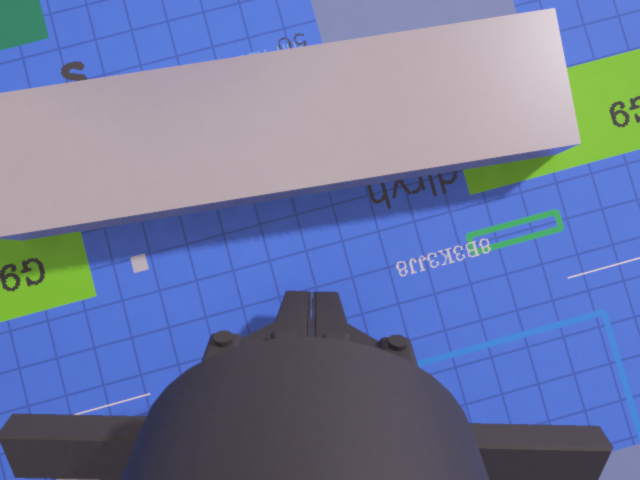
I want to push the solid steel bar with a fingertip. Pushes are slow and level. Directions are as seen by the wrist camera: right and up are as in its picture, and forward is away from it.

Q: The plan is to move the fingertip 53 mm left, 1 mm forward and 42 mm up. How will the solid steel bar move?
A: It slides, and turns clockwise by about 15° (seen from above).

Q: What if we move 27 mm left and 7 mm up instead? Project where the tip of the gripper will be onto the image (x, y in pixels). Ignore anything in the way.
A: [219, 282]

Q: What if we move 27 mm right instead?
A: [403, 304]

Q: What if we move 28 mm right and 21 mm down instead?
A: [405, 376]
